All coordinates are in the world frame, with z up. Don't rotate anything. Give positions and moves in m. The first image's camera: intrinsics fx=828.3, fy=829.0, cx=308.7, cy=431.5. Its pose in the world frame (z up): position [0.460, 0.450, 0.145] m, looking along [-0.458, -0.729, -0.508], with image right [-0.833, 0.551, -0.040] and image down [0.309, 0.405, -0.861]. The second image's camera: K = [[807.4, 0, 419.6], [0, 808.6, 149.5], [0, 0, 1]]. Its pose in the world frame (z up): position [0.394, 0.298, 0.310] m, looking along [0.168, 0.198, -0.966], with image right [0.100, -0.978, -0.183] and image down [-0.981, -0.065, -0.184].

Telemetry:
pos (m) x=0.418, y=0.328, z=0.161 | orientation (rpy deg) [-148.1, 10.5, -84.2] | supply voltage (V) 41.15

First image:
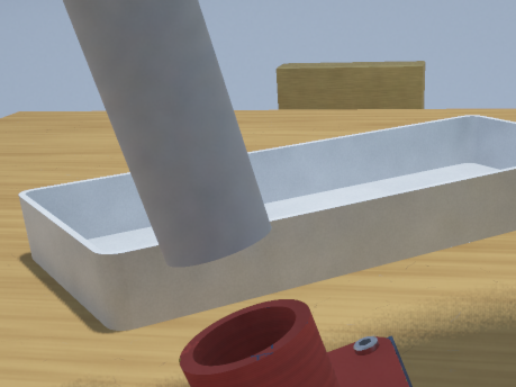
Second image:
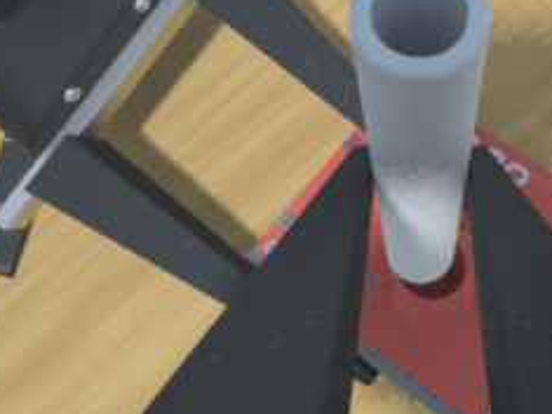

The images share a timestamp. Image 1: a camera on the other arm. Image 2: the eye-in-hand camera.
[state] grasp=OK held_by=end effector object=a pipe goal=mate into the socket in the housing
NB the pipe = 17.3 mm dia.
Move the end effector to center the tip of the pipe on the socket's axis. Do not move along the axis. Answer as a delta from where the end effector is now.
x=0.001, y=-0.003, z=-0.001

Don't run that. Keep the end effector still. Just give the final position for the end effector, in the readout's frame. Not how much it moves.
x=0.418, y=0.328, z=0.161

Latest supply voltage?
41.15 V
